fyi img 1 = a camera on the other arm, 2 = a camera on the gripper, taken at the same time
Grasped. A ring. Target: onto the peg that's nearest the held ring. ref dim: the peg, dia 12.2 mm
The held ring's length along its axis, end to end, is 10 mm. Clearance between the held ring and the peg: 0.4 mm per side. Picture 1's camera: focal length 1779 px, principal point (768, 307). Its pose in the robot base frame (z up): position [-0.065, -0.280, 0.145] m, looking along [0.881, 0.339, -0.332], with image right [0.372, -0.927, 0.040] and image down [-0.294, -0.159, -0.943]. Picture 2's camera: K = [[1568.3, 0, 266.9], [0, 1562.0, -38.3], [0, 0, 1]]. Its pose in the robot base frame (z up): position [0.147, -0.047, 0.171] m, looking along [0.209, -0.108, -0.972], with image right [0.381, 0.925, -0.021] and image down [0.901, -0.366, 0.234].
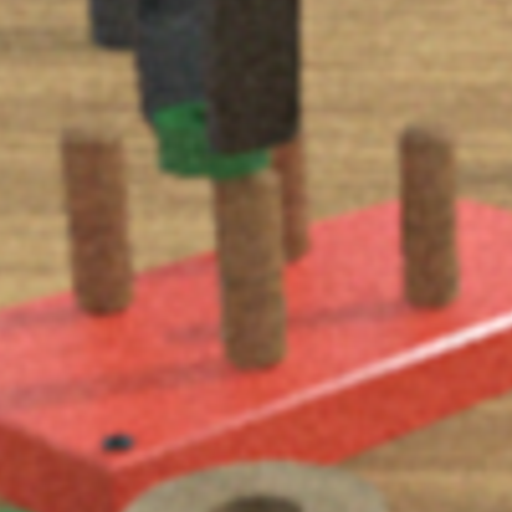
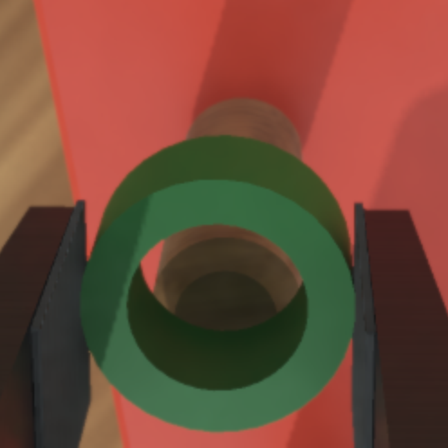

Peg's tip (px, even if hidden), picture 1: (244, 167)
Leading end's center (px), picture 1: (214, 166)
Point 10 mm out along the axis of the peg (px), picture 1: (241, 114)
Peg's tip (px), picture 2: (225, 318)
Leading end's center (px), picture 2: (223, 253)
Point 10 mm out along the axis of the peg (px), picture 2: (219, 380)
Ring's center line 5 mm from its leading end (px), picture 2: (220, 281)
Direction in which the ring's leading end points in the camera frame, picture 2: [0.02, -0.23, 0.97]
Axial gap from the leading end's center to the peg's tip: 1.3 mm
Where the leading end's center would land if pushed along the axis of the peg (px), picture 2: (224, 247)
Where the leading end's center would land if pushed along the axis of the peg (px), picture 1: (214, 172)
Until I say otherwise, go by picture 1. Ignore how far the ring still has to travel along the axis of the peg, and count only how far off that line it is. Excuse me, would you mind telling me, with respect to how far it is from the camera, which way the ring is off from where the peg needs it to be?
Too near the camera
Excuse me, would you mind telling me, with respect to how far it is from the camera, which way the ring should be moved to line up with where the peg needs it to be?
Farther from the camera
